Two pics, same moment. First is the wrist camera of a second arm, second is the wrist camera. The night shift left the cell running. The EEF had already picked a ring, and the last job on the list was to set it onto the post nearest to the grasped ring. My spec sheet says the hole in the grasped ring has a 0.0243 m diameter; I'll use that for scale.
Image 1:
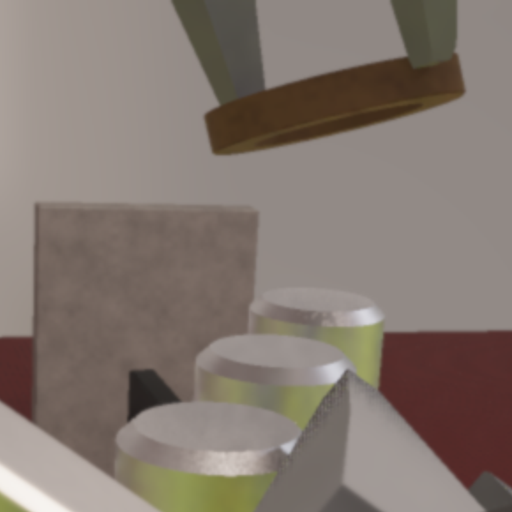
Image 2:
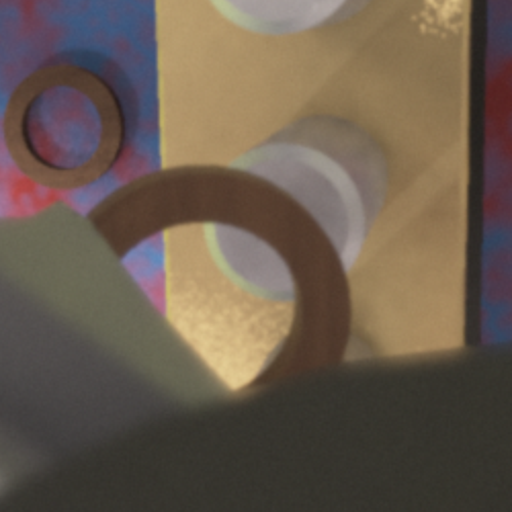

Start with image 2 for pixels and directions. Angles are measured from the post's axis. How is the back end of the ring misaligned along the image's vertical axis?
Tilted down
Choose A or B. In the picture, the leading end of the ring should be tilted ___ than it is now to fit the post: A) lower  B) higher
A
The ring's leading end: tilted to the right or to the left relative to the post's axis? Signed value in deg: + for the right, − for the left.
-18
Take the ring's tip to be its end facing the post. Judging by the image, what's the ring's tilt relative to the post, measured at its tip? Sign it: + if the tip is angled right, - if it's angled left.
-18°
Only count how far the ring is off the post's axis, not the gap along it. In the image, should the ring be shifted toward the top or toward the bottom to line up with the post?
Toward the top
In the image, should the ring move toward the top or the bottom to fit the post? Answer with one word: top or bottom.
top
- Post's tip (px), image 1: [277, 350]
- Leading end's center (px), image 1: [338, 125]
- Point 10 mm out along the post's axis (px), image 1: [281, 281]
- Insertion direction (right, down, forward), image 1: [-0.06, 0.95, 0.29]
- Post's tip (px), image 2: [280, 226]
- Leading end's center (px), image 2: [195, 307]
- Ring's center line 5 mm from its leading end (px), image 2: [199, 320]
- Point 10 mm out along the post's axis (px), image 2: [269, 238]
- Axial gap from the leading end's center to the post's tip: 31.8 mm
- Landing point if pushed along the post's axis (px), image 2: [241, 256]
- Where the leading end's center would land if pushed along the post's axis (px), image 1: [320, 347]
